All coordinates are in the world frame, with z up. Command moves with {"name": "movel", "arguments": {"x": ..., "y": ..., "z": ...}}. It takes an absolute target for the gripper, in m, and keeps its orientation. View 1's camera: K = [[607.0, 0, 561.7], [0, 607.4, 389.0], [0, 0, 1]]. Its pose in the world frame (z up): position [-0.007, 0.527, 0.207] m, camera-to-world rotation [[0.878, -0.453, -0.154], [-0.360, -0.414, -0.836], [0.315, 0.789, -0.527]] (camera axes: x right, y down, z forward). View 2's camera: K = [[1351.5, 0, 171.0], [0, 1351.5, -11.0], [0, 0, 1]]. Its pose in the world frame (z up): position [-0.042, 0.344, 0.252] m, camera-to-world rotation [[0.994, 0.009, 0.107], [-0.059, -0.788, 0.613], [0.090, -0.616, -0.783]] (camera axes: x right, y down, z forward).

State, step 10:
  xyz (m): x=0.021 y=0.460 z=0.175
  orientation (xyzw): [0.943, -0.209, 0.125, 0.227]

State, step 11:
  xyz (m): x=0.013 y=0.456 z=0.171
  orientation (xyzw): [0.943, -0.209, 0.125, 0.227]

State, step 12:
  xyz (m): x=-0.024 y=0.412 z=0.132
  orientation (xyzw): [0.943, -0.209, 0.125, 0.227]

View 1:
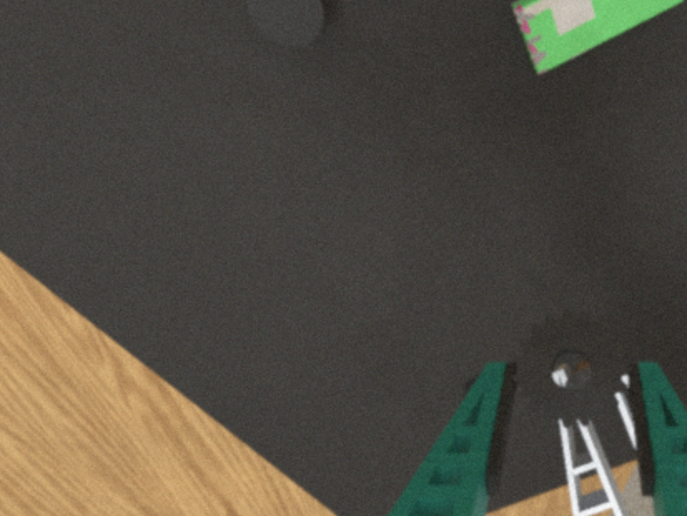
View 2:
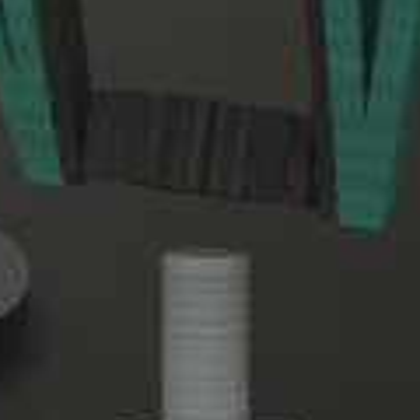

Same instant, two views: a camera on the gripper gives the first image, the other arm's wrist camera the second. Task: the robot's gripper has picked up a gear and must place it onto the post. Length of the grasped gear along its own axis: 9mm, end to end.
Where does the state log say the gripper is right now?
x=-0.024 y=0.412 z=0.132
